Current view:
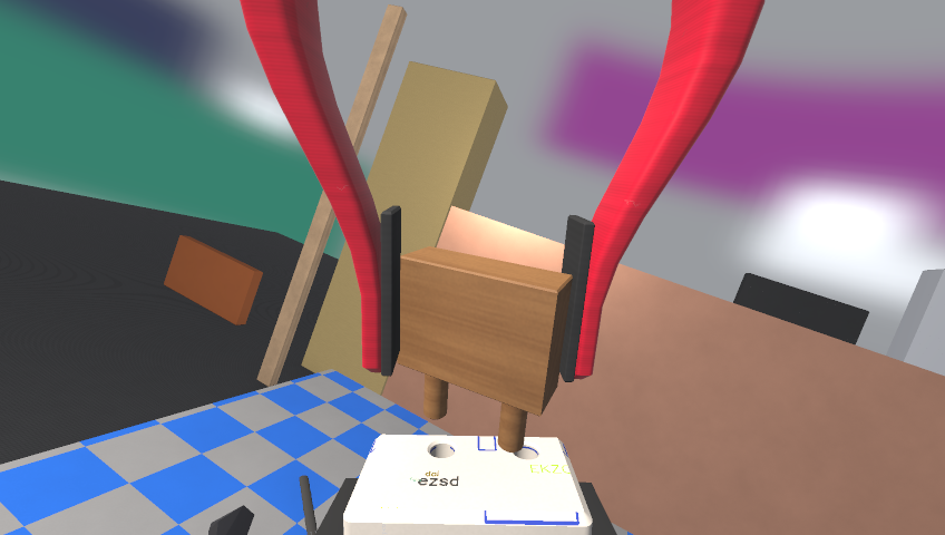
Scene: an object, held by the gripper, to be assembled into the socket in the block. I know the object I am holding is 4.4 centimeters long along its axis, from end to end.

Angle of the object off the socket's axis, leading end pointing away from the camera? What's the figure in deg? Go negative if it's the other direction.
8

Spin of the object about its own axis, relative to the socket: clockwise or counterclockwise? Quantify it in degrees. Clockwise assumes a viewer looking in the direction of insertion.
clockwise, 27 degrees

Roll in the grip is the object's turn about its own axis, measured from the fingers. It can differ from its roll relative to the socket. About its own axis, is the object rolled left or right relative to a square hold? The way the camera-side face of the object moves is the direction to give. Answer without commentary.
left

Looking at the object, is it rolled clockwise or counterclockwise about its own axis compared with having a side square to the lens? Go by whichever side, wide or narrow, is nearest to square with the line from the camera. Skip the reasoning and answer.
clockwise

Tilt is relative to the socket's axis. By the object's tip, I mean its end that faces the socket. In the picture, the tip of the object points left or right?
left

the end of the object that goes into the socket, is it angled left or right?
left

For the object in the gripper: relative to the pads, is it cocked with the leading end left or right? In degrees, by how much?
0 degrees
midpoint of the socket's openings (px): [484, 449]
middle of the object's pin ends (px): [471, 428]
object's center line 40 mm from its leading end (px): [482, 280]
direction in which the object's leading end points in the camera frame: [-0.06, 0.95, 0.29]
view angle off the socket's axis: 56 degrees
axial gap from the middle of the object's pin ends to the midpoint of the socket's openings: 6 mm
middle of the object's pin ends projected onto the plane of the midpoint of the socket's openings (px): [470, 450]
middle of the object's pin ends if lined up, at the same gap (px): [484, 427]
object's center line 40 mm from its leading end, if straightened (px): [473, 274]
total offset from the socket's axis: 4 mm
